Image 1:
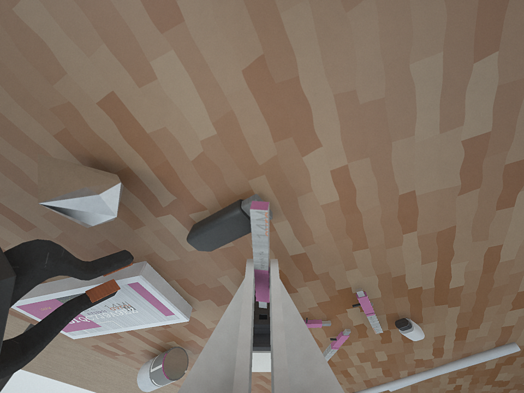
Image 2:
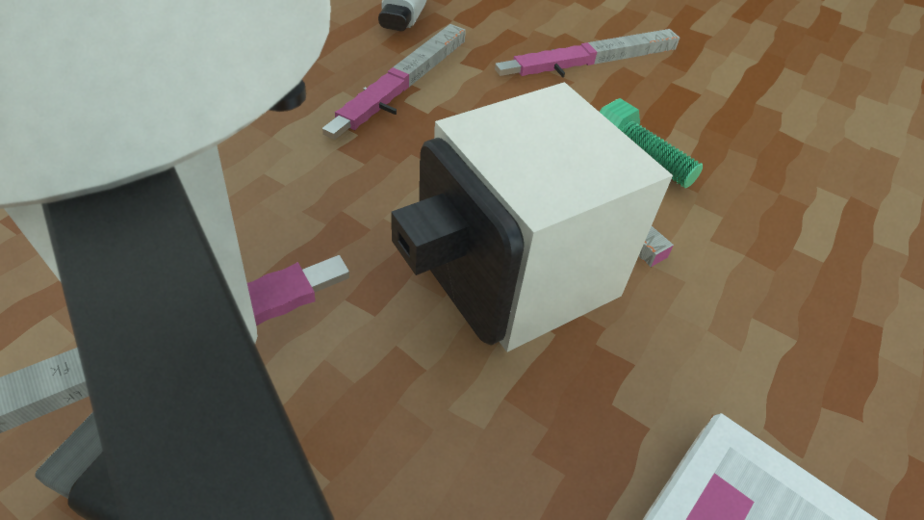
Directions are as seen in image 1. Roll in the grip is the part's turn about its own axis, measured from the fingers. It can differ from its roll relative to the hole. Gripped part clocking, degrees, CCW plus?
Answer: -7°

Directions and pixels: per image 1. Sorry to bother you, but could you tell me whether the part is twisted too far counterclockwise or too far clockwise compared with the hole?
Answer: Clockwise

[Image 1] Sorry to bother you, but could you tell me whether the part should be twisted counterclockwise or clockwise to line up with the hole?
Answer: Counterclockwise

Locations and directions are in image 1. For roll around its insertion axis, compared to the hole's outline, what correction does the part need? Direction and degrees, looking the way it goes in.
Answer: Counterclockwise 7°
